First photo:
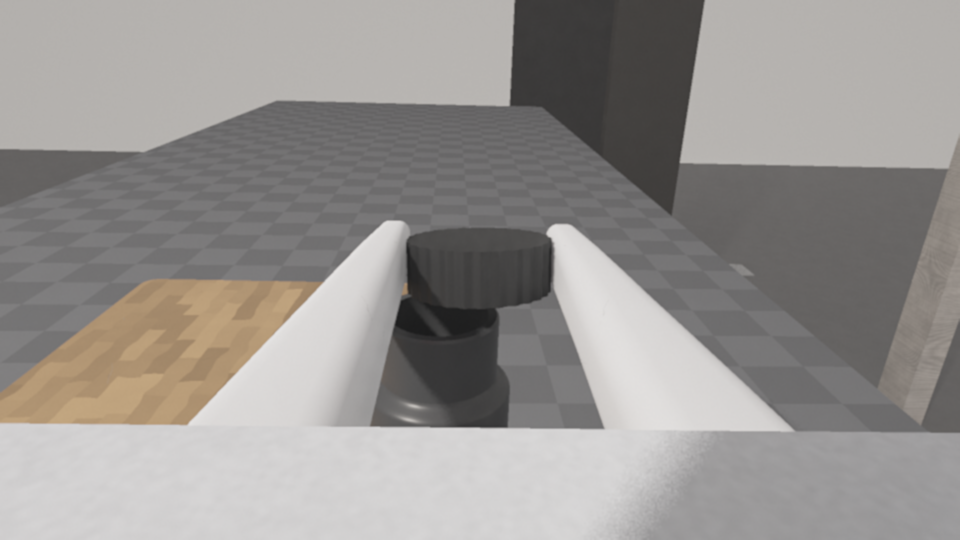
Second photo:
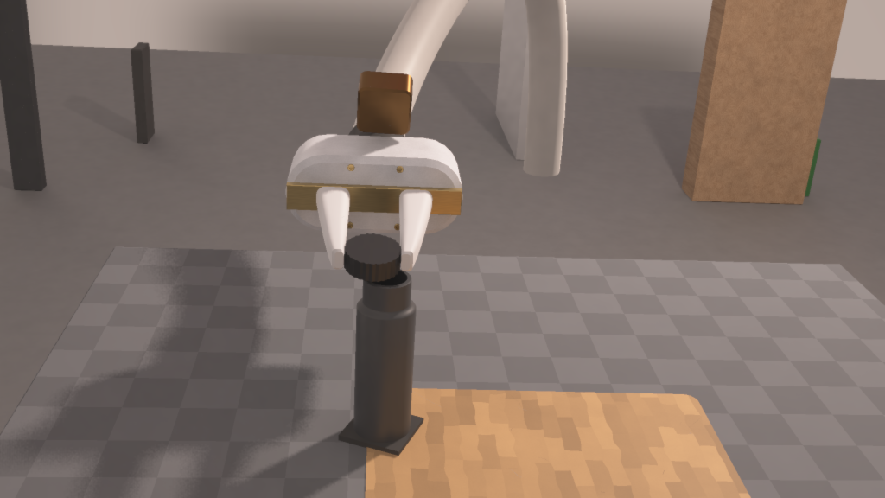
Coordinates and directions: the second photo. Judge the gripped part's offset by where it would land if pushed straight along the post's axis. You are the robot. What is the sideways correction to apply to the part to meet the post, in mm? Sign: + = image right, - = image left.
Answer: +9.8 mm
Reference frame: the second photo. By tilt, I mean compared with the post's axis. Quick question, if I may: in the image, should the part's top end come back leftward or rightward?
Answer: It should come back 2° leftward.
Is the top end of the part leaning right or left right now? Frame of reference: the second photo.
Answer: Right
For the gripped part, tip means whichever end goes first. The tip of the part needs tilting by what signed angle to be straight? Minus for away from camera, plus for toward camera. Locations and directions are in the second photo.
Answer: +9°
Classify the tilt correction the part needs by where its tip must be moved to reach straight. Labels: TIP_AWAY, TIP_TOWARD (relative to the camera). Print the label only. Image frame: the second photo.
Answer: TIP_TOWARD
